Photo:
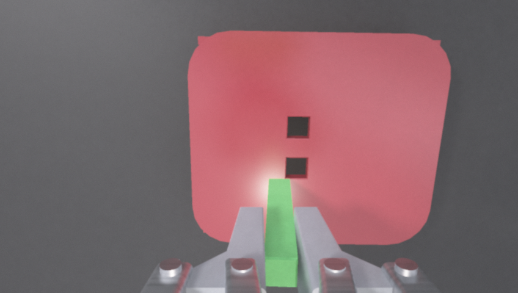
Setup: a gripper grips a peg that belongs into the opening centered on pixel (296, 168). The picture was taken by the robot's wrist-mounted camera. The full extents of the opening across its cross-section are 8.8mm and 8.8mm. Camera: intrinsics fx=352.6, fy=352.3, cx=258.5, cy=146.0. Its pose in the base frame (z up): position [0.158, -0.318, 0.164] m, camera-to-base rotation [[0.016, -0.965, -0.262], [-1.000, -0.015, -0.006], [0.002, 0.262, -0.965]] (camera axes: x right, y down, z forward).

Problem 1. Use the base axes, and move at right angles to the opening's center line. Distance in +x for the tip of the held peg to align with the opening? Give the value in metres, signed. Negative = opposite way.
+0.0086
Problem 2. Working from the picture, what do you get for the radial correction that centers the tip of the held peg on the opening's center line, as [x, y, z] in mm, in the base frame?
[8.6, -7.0, 0.0]
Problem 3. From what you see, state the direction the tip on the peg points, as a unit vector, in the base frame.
[0.00, -0.05, -1.00]
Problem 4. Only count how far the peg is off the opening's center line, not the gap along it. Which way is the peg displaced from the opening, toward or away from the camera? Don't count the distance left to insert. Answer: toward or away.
away
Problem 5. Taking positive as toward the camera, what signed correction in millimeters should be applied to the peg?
+6.6 mm
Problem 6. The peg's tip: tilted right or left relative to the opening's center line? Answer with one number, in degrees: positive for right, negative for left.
+2.8
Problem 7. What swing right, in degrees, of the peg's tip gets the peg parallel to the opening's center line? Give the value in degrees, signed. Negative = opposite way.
-2.8
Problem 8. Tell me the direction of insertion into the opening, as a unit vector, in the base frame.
[0.00, 0.00, -1.00]
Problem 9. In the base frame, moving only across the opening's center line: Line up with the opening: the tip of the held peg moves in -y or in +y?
-y
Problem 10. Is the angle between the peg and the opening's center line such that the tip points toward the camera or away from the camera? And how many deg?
away, 0.7°
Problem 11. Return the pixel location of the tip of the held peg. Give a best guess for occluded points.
[279, 188]
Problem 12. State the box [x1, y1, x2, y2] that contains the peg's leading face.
[269, 179, 288, 196]
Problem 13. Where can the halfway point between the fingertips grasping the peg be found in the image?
[278, 233]
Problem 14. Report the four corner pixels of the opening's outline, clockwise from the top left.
[286, 157], [308, 158], [307, 178], [285, 178]
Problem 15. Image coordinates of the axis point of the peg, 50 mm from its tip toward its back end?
[280, 255]
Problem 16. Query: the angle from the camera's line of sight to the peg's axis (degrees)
21.9°
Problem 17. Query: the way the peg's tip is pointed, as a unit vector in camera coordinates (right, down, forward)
[0.05, -0.26, 0.96]
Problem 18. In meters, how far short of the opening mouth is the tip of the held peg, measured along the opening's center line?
0.0003 m
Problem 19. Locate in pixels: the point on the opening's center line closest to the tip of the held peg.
[296, 168]
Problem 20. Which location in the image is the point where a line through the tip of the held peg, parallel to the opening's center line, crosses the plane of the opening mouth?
[279, 187]
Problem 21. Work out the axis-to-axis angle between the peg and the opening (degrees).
2.9°
